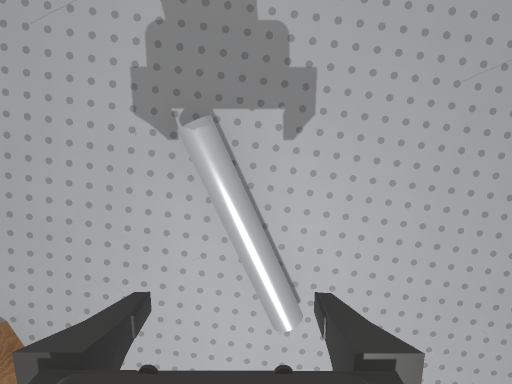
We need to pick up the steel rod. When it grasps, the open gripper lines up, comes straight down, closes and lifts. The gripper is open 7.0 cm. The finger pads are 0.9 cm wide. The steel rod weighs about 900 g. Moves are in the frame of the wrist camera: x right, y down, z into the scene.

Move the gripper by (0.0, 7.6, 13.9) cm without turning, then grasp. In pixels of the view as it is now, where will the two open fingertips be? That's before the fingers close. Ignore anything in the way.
(205, 330) and (284, 330)

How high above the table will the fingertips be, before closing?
1.2 cm

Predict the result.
The fingers miss it, and close on air.

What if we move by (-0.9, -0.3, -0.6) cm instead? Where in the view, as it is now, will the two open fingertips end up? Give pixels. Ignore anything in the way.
(125, 298) and (295, 299)

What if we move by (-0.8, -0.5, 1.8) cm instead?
(148, 276) and (291, 277)

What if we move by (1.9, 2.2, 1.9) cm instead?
(203, 332) and (345, 333)

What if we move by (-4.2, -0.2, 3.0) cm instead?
(92, 277) and (224, 277)

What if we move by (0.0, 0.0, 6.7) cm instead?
(186, 263) and (294, 264)

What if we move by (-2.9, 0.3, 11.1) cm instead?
(163, 254) and (251, 254)

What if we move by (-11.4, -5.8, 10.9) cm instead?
(54, 177) and (143, 178)

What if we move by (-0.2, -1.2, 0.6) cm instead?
(152, 269) and (307, 270)
